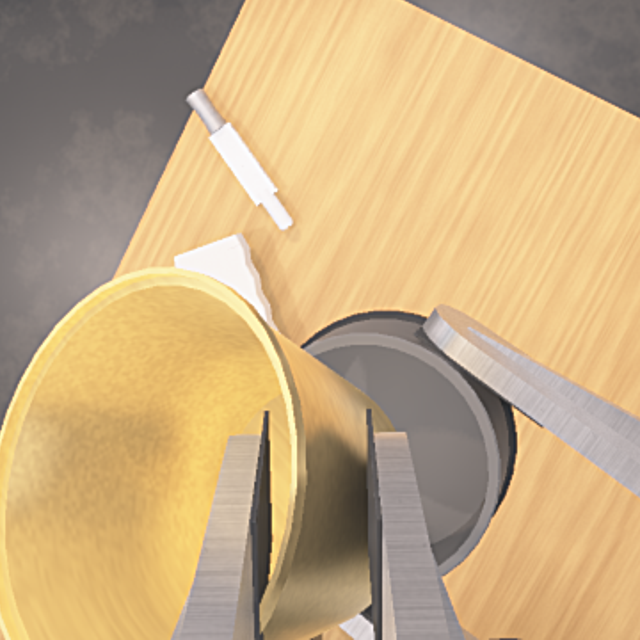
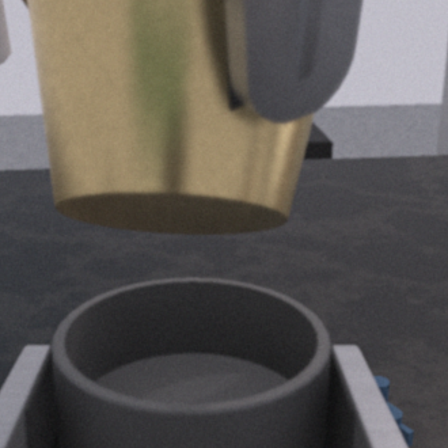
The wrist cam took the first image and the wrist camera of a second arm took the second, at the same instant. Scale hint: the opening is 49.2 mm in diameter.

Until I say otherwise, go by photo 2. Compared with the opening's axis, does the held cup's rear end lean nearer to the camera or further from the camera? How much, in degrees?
30 degrees further

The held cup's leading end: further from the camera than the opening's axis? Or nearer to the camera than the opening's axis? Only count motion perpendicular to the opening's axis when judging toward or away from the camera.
further

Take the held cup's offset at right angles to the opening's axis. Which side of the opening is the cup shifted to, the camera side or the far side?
The far side, 5 mm.

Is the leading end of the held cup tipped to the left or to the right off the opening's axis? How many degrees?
3 degrees left
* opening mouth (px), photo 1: x=368, y=464
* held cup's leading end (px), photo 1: x=309, y=500
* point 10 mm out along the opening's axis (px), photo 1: x=356, y=478
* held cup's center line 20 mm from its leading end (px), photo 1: x=237, y=493
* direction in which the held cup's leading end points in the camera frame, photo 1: [0.58, 0.29, 0.76]
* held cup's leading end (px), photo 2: x=172, y=216
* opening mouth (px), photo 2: x=191, y=333
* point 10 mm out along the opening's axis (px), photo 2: x=191, y=286
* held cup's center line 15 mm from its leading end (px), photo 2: x=176, y=141
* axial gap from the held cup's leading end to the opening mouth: 23 mm
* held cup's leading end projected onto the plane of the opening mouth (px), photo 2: x=173, y=322
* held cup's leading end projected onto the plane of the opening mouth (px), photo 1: x=340, y=464

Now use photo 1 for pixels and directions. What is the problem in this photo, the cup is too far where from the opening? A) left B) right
A

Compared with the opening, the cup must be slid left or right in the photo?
Right
